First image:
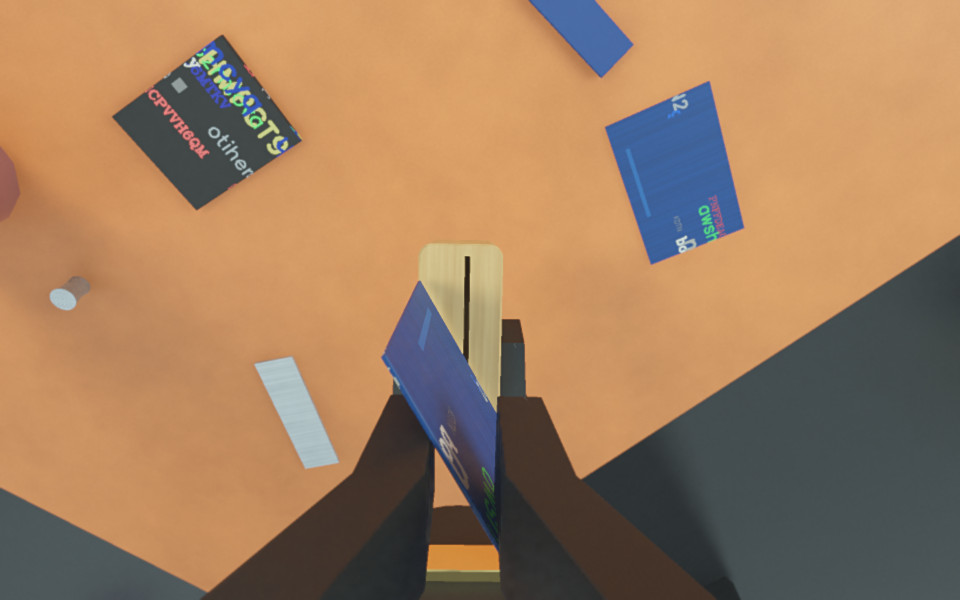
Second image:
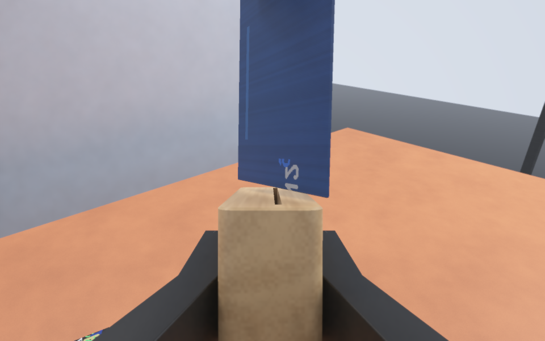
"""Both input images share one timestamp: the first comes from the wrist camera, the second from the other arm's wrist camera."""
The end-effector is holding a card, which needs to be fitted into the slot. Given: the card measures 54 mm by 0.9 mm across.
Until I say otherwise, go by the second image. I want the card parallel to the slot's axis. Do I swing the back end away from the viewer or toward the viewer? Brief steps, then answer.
If it were straight, the card would be seen about 86° from end-on
It's seen about 84° from end-on
Its back end leans 86 - 84 = 2° toward the viewer, so its tip points away from the viewer
Final answer: Away
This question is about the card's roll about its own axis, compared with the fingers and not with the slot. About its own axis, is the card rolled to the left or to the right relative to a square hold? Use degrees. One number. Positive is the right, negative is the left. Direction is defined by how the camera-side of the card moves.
30
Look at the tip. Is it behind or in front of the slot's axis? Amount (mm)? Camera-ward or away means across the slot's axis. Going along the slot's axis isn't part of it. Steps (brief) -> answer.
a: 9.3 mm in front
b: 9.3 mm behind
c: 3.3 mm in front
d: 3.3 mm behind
The second image: tip at [273, 186], slot at [276, 194]
The first image: tip at [462, 356], slot at [466, 344]
Let g be the gap along the axis, d the offset away from the second image's camera, and s the offset to the right in the second image
s ≈ -0.9 mm
In the second image it looks 2.3 mm out along the axis: 1.0 g + 0.1 d = 2.3
In the first image it looks 3.8 mm out along the axis: 0.21 g - 0.98 d + 0.01 s = 3.8
Solving: g = 2.6 mm, d = -3.3 mm
Final answer: c
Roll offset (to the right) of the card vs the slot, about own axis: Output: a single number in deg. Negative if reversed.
30
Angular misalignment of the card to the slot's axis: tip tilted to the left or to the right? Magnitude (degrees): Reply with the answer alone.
Left, 1°
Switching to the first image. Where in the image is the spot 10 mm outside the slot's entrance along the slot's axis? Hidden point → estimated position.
[465, 351]
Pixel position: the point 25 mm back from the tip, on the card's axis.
[463, 381]
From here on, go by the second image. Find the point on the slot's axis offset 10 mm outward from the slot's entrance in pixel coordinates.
[276, 164]
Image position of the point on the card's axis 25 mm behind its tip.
[275, 108]
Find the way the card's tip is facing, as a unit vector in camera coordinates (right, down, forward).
[-0.02, 1.00, 0.06]
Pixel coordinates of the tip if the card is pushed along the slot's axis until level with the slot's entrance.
[273, 195]
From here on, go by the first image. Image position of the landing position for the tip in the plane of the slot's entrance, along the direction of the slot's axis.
[462, 354]
